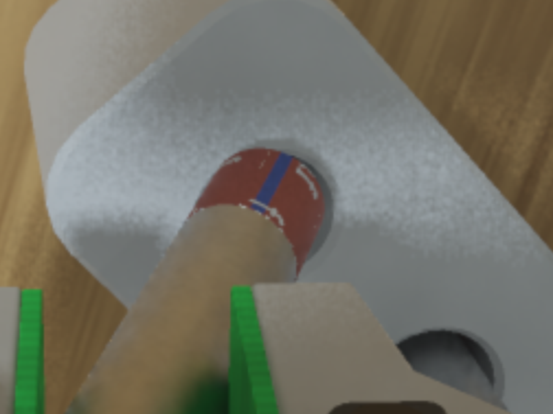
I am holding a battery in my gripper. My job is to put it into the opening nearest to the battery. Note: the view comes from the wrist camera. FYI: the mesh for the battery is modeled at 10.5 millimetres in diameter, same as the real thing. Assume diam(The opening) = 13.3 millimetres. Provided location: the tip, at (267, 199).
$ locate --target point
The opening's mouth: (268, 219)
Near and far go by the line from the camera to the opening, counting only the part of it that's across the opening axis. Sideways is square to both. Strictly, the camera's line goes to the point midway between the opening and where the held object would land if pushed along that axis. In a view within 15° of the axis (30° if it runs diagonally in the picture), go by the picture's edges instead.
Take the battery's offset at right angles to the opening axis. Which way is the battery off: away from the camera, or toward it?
toward
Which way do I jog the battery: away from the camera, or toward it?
away
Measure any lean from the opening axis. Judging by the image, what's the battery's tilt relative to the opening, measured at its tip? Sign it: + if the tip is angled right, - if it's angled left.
25°
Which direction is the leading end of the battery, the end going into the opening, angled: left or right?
right
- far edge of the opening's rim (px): (295, 273)
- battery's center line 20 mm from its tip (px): (206, 314)
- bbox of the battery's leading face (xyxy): [213, 148, 322, 249]
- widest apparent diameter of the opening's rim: 138 px
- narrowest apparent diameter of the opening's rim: 122 px
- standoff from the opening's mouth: 7.8 mm
